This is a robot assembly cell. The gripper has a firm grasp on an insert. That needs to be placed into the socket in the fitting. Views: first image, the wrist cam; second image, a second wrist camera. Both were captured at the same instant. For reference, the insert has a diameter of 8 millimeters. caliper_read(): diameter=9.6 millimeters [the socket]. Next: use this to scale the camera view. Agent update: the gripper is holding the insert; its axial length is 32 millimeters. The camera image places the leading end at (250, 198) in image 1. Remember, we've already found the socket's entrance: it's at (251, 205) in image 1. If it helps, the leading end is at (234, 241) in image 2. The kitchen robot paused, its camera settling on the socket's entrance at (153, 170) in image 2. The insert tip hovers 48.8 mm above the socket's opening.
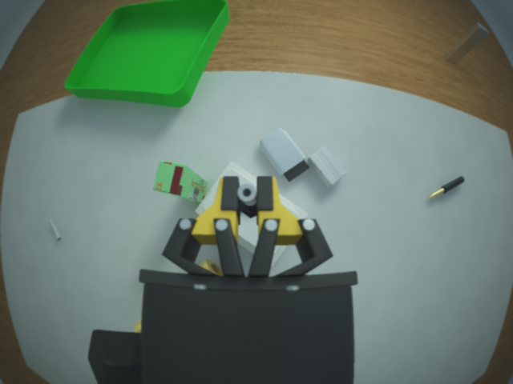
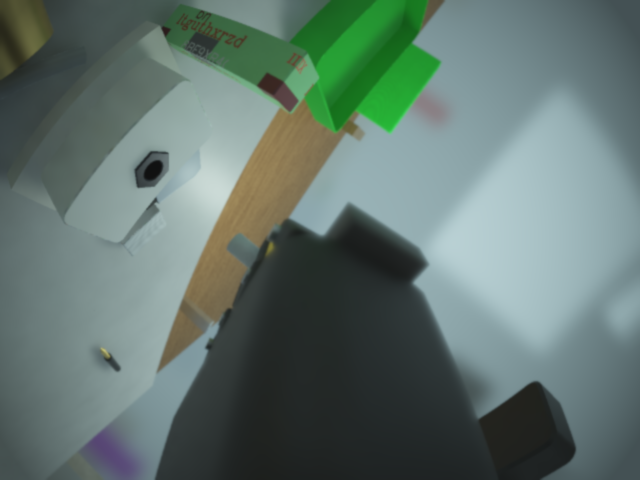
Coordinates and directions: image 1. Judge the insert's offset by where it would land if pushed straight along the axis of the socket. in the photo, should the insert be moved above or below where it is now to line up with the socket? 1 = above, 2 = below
2
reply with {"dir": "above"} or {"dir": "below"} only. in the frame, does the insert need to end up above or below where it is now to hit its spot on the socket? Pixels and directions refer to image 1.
{"dir": "below"}
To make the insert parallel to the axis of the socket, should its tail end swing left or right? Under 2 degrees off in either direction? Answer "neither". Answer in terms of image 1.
neither
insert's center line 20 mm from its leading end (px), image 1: (248, 195)
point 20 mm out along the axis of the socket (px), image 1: (251, 204)
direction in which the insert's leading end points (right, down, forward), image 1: [0.01, 0.11, 0.99]
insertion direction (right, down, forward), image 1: [0.00, 0.12, 0.99]
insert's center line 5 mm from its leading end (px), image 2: (244, 250)
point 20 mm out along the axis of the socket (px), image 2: (181, 197)
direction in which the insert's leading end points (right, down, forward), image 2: [-0.79, -0.60, 0.09]
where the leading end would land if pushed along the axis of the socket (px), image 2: (155, 170)
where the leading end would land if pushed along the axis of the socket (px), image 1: (251, 204)
